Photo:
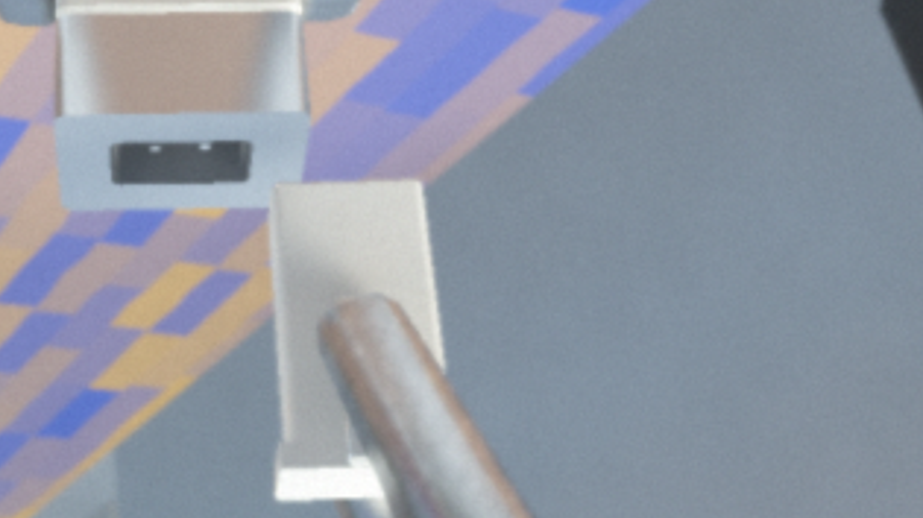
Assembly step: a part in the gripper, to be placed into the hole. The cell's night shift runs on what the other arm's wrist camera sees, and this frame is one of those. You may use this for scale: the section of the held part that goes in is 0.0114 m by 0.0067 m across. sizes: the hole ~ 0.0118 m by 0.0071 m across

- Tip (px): [342, 198]
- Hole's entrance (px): [181, 163]
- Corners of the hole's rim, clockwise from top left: [109, 142], [254, 140], [249, 183], [111, 185]
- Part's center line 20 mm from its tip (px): [367, 452]
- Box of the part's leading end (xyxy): [267, 176, 421, 219]
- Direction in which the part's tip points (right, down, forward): [-0.02, -0.85, 0.52]
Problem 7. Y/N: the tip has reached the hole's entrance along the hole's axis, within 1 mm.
No
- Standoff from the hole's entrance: 7.2 mm
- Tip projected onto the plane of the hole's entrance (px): [334, 119]
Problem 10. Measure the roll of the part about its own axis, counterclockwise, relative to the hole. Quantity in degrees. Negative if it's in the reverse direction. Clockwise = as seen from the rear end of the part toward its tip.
2
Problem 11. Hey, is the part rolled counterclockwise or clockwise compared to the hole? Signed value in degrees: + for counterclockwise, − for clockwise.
2
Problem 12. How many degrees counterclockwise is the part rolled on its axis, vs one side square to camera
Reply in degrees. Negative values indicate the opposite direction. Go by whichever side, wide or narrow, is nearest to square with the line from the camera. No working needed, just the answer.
-7
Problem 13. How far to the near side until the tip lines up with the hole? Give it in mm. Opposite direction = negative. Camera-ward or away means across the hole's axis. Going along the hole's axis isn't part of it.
-5.6
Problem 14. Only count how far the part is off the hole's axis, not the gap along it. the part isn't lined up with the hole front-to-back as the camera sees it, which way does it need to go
back, away from the camera
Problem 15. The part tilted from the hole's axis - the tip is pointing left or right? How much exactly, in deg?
0°
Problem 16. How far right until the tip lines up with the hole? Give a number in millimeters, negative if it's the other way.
-12.8
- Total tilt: 3°
